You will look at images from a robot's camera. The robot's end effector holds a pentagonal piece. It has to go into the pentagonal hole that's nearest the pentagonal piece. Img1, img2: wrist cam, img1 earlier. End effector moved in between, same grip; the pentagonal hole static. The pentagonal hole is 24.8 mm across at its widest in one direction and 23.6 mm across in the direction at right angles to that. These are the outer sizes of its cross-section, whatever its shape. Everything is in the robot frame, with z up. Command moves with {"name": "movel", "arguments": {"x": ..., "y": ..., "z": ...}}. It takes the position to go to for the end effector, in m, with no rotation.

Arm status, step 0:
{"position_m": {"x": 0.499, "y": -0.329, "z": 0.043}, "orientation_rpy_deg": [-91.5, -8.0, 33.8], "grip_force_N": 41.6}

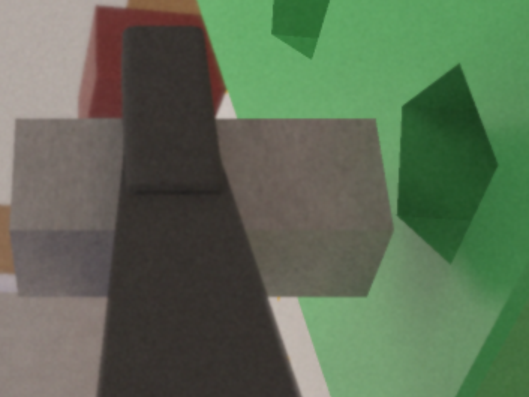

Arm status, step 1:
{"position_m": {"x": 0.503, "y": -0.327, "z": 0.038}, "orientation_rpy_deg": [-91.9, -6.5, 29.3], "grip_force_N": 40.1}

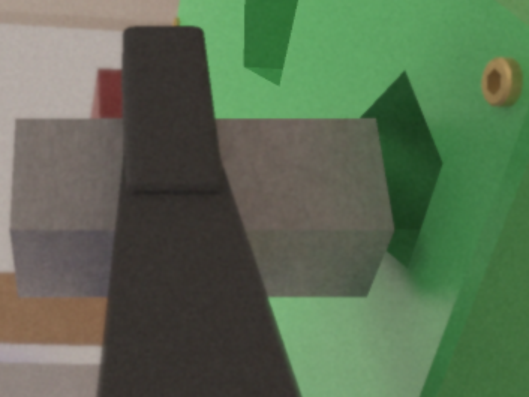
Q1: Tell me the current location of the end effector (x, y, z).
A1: {"x": 0.503, "y": -0.327, "z": 0.038}
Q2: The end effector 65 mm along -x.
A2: {"name": "movel", "arguments": {"x": 0.438, "y": -0.327, "z": 0.038}}
